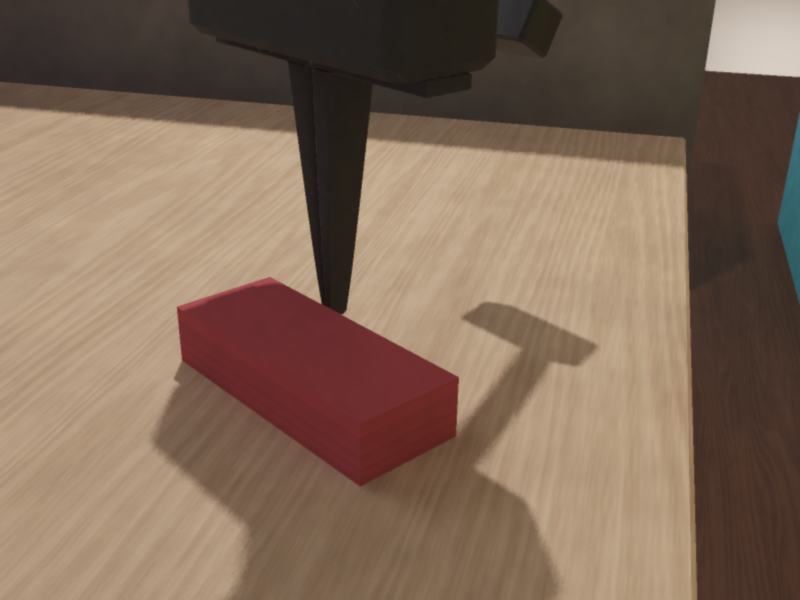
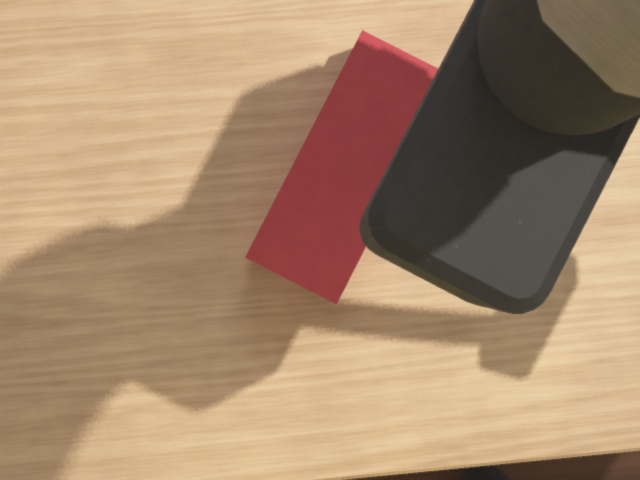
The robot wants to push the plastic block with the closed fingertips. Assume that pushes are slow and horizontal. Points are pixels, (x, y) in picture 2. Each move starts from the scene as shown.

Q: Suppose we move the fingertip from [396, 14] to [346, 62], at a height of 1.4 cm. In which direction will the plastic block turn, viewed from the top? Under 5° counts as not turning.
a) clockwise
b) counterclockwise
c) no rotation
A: b

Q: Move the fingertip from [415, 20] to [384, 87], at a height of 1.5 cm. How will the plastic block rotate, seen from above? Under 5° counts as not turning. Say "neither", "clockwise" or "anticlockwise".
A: neither

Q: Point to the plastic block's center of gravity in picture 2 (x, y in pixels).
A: [348, 169]
